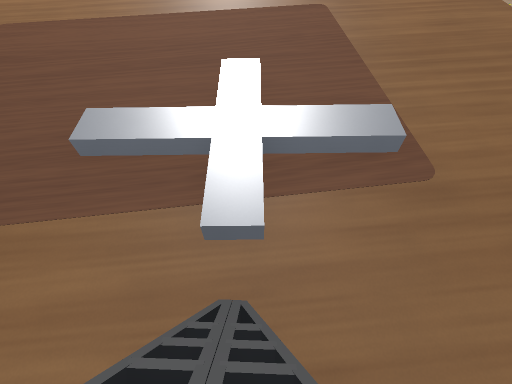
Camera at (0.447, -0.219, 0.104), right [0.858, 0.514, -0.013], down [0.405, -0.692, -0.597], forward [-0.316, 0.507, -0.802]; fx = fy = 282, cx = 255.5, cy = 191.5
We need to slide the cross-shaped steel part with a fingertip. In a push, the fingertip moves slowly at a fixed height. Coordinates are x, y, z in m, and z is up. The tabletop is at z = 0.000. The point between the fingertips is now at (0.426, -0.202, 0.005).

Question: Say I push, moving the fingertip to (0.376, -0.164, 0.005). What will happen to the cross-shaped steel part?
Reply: It slides, and turns clockwise by about 15° (seen from above).
